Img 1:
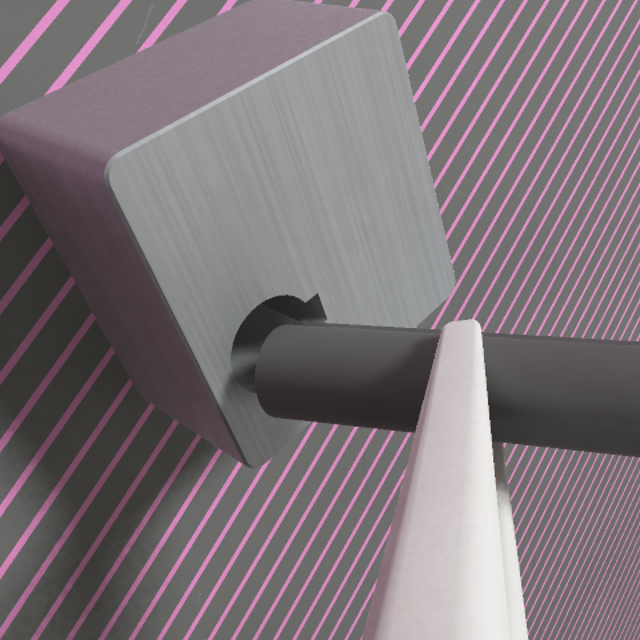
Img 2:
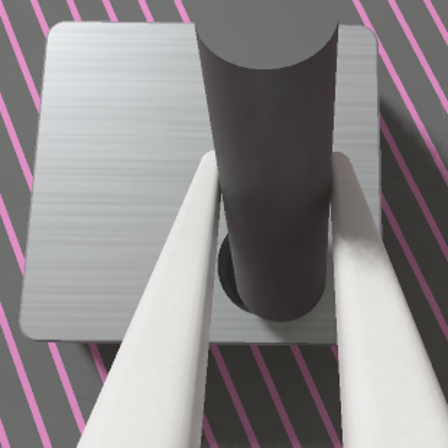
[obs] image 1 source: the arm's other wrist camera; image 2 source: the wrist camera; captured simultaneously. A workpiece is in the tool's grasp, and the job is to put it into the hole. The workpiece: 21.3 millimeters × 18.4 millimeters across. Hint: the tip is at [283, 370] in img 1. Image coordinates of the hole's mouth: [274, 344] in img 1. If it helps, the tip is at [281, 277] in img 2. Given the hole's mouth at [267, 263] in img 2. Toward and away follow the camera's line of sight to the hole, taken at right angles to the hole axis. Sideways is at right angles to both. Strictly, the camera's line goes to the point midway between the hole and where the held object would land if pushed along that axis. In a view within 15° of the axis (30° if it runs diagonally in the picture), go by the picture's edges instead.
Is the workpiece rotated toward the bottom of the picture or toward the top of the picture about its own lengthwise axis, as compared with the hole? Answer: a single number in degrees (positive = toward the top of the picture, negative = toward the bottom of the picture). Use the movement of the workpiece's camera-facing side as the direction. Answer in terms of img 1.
0

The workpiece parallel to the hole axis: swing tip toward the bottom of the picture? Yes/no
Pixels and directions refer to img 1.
no

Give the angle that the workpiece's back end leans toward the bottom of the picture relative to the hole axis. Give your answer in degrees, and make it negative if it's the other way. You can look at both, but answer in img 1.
-19

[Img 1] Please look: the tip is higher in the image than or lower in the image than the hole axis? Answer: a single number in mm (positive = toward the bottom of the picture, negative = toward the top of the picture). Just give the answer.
4

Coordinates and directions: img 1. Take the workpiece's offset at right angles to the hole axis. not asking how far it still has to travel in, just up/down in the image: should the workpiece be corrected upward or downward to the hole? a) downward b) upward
b

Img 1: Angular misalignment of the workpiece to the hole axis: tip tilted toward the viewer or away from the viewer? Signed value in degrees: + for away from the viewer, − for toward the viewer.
-9
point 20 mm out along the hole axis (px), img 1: [342, 378]
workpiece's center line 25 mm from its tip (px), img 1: [396, 380]
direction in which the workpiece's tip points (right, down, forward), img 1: [-0.94, -0.02, 0.35]
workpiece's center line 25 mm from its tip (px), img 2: [278, 223]
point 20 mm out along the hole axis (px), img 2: [266, 259]
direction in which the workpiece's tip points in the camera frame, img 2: [0.02, 0.61, 0.79]
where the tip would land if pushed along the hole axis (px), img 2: [280, 277]
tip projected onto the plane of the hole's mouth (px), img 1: [269, 363]
